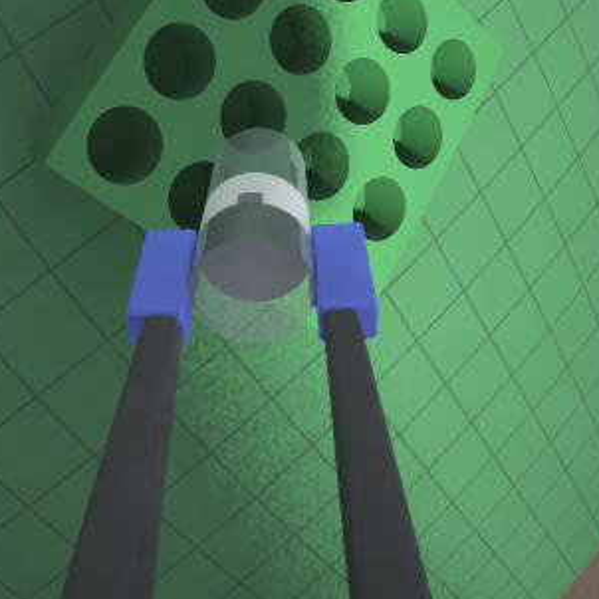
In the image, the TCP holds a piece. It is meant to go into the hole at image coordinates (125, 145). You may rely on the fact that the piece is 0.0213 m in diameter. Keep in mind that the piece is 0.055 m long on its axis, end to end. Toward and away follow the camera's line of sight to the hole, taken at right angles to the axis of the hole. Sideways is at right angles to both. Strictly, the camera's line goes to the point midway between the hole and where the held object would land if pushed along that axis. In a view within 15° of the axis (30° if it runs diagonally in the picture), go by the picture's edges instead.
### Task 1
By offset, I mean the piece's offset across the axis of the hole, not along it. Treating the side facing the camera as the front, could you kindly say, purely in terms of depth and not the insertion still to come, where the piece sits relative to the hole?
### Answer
Behind it
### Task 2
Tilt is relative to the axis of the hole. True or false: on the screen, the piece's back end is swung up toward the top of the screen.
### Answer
False
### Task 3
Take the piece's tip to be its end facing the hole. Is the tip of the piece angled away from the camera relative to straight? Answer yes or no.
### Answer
yes
